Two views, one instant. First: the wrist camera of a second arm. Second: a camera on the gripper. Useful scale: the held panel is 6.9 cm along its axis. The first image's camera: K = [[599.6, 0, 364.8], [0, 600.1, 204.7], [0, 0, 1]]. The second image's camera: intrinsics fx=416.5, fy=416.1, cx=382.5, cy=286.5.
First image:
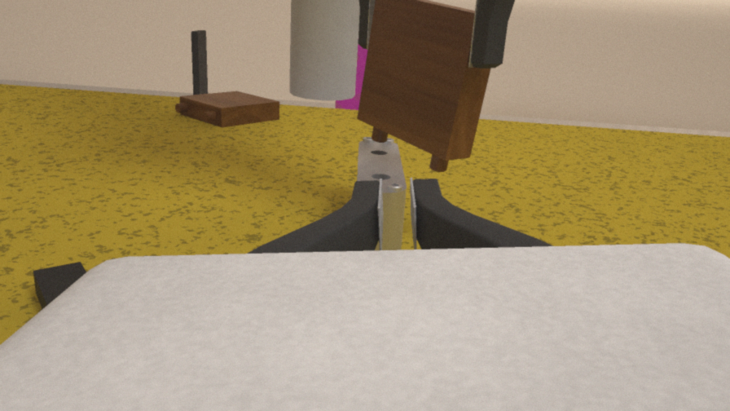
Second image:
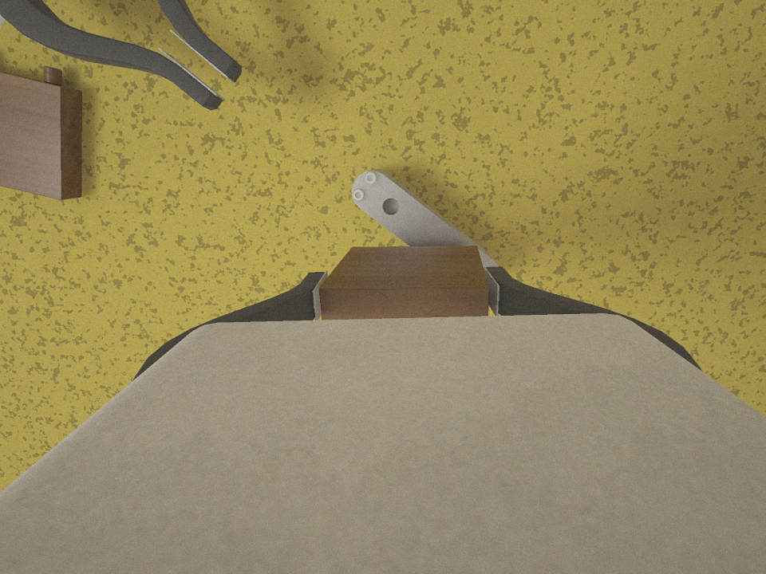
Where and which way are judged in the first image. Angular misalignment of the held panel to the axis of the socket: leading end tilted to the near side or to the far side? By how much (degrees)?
2.4 deg to the far side
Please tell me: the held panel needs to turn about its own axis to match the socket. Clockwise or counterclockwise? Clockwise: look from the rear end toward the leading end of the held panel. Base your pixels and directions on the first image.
clockwise
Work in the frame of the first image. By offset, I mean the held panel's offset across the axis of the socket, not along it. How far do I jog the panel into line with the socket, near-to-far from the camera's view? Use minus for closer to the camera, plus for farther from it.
-5.2 mm
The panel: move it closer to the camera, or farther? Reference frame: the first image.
Closer
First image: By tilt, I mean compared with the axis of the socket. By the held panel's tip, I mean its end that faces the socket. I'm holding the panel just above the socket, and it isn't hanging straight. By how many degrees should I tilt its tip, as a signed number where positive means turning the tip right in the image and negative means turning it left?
5.9°
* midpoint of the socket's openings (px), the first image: (380, 163)
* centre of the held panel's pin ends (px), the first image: (406, 154)
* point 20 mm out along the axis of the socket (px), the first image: (382, 122)
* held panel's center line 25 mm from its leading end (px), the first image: (416, 103)
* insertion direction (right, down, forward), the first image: [-0.06, 0.94, 0.33]
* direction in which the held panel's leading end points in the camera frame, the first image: [-0.16, 0.91, 0.37]
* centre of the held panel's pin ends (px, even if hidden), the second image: (414, 256)
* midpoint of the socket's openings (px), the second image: (422, 231)
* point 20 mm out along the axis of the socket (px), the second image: (425, 238)
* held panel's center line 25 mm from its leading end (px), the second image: (411, 271)
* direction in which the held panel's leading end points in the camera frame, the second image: [0.14, -0.35, 0.93]
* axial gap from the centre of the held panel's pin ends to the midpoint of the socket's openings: 4.2 mm
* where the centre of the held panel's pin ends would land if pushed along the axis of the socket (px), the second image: (414, 255)
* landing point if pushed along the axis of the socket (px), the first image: (406, 162)
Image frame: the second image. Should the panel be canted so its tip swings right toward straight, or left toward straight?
Left
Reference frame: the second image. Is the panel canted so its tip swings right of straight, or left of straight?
Right
